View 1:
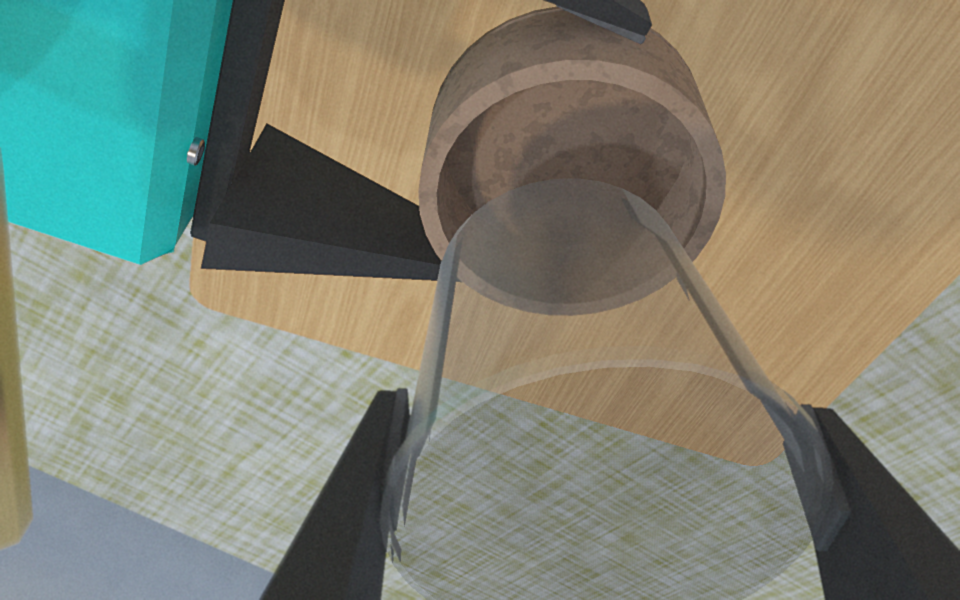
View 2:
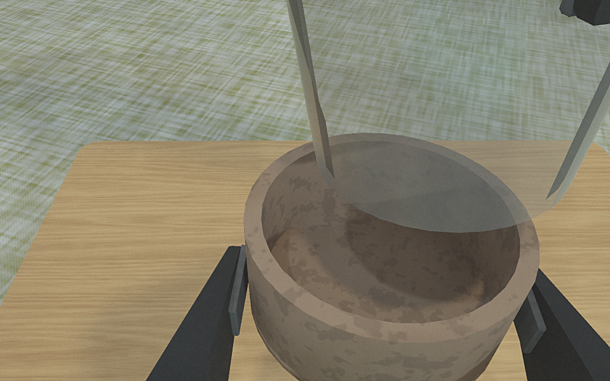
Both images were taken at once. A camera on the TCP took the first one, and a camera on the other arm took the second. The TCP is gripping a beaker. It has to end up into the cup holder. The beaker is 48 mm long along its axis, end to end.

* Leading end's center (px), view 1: (559, 286)
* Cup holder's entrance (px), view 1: (569, 205)
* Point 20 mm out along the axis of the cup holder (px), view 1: (574, 276)
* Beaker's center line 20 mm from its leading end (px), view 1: (573, 365)
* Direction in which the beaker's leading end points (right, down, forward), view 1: [-0.02, -0.61, 0.79]
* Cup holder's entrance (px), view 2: (387, 213)
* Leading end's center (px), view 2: (437, 147)
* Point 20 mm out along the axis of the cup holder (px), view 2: (405, 125)
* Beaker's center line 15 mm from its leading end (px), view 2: (448, 64)
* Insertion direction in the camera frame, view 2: [-0.03, 0.75, 0.66]
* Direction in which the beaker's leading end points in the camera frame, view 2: [0.08, 0.77, 0.63]
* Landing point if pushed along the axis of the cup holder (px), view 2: (420, 213)
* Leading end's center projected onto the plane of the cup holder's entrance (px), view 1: (556, 231)

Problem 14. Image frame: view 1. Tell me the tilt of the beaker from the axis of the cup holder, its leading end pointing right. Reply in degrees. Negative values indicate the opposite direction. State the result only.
-5

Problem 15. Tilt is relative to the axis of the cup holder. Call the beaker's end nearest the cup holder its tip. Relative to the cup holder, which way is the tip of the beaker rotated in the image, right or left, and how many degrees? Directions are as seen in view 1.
Left, 5 degrees

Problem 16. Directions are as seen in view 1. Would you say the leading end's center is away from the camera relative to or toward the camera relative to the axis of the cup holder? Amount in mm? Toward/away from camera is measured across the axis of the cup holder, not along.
Away, 5.7 mm

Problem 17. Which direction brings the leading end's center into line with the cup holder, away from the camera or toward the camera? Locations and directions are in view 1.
Toward

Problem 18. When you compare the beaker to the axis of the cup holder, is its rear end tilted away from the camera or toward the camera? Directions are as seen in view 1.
Toward

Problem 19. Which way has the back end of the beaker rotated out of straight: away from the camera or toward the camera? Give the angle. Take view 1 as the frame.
Toward the camera, 4°

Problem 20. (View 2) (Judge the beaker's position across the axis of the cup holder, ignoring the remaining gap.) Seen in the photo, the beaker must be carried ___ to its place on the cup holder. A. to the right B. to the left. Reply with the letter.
B

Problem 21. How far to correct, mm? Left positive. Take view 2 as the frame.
6.0 mm
